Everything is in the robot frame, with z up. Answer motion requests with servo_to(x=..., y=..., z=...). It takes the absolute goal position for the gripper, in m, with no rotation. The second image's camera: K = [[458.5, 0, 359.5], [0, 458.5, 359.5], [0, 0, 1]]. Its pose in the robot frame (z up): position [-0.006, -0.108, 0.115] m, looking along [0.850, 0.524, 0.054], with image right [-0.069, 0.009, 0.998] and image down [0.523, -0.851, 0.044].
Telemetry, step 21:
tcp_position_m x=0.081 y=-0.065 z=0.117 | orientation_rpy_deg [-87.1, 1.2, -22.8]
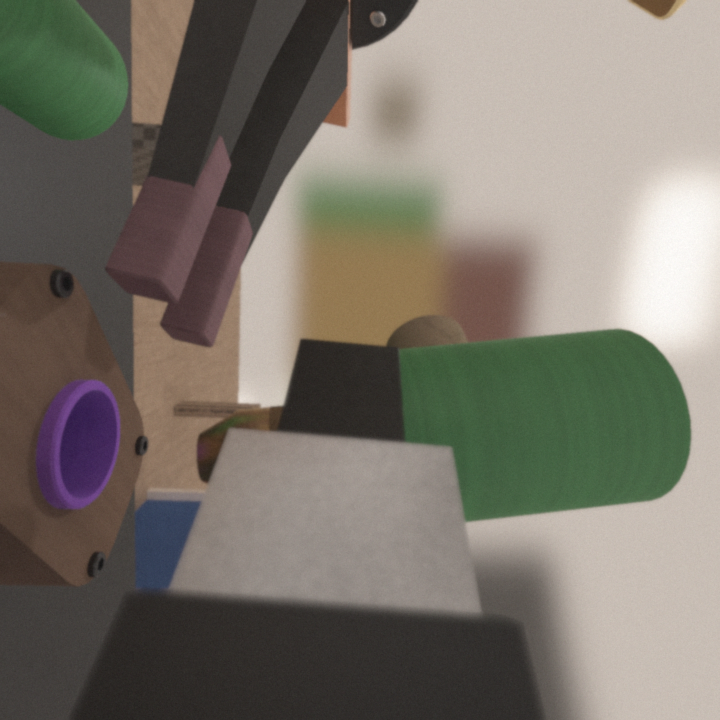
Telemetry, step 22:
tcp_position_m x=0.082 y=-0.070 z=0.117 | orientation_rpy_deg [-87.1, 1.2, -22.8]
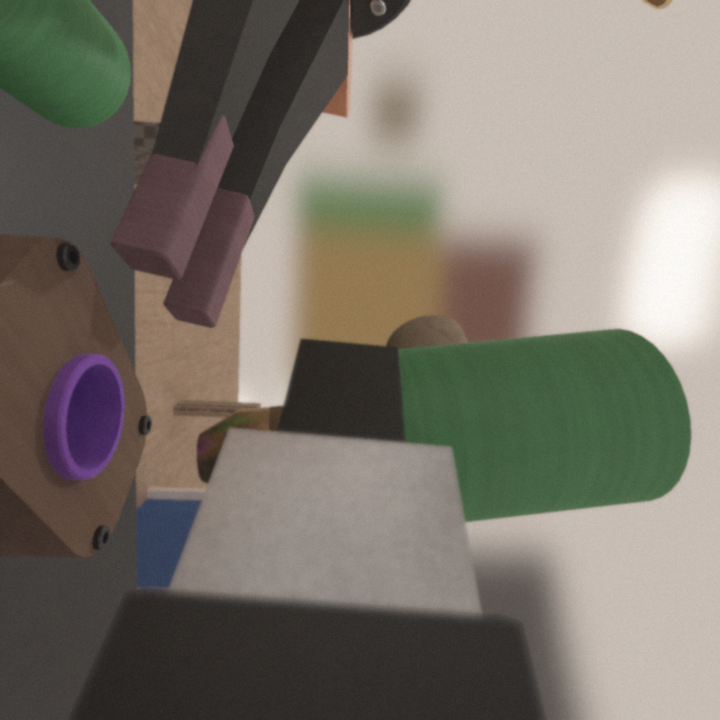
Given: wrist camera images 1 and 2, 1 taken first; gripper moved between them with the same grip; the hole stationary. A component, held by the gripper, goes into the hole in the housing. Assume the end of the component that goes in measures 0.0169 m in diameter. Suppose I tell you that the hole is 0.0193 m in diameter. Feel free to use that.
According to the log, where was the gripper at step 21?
x=0.081 y=-0.065 z=0.117
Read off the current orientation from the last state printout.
[-87.1, 1.2, -22.8]
